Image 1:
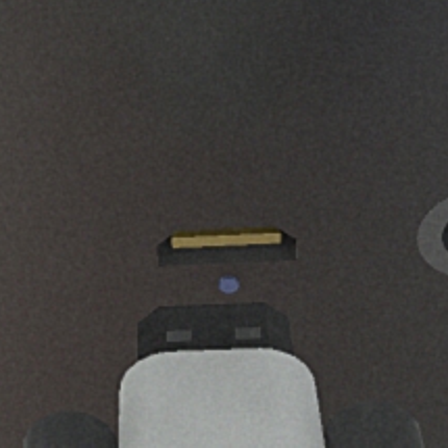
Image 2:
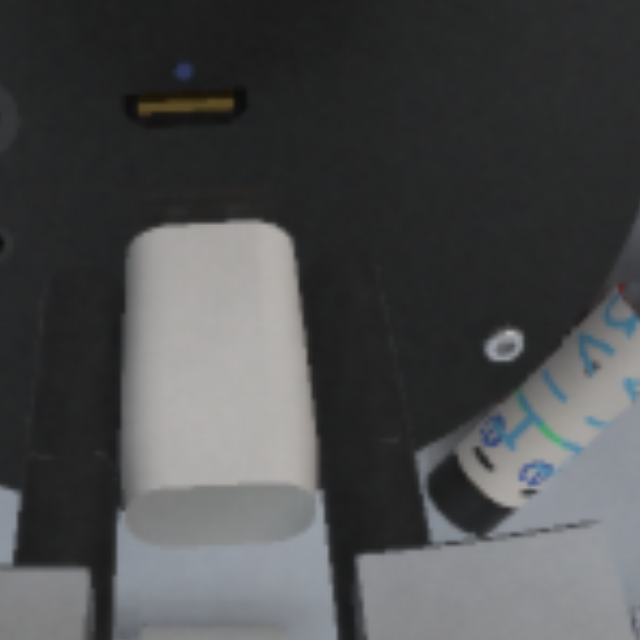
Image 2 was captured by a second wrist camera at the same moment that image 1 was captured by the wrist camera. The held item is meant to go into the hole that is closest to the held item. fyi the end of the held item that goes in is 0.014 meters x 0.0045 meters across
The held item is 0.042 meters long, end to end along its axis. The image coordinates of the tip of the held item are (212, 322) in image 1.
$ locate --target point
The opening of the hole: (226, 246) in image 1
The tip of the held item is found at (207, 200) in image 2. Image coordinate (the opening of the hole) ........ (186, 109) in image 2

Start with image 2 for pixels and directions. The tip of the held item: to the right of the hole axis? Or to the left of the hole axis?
Right
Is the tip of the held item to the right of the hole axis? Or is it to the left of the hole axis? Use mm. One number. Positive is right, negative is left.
2
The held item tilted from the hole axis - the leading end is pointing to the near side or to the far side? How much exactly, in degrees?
7° to the near side
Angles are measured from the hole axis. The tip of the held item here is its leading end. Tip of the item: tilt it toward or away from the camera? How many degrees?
Away, 7°
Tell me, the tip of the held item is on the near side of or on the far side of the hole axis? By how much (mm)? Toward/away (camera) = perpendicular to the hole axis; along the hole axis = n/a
4 mm to the far side
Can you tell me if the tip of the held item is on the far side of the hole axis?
Yes
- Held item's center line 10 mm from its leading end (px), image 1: (217, 401)
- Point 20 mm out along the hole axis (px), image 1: (240, 409)
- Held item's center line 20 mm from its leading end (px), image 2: (213, 332)
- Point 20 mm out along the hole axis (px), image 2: (187, 202)
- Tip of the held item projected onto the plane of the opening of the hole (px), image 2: (204, 138)
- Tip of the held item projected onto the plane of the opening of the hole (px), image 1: (205, 216)
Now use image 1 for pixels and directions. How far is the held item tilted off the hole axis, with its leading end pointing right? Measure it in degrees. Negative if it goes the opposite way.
0
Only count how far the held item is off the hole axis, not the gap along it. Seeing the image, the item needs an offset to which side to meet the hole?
The right
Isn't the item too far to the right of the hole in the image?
No
